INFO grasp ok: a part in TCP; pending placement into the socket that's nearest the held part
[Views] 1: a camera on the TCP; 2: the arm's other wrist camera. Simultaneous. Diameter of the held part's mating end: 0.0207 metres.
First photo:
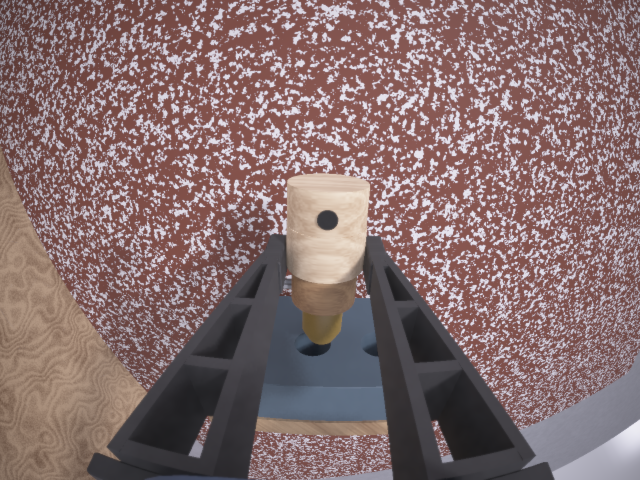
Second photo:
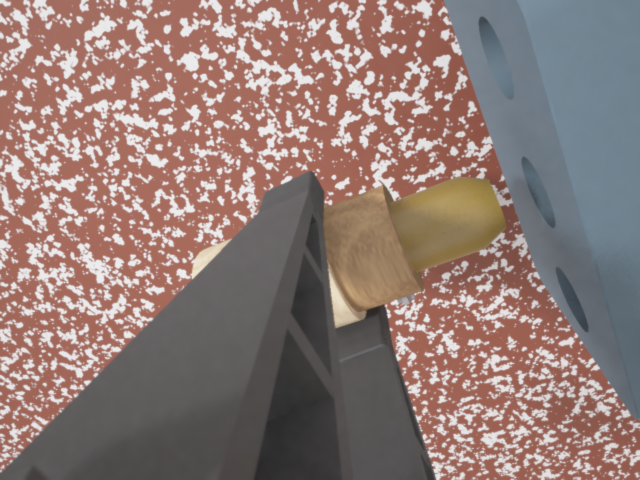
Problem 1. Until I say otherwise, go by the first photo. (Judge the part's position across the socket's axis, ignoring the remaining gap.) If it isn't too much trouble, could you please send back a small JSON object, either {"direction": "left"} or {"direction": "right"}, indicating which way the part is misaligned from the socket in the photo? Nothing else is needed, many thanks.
{"direction": "right"}
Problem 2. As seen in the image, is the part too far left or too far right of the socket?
Too far right
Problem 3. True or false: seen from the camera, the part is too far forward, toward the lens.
True
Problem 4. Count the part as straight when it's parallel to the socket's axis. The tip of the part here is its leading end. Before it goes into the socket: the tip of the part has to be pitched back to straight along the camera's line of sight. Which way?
Away from the lens
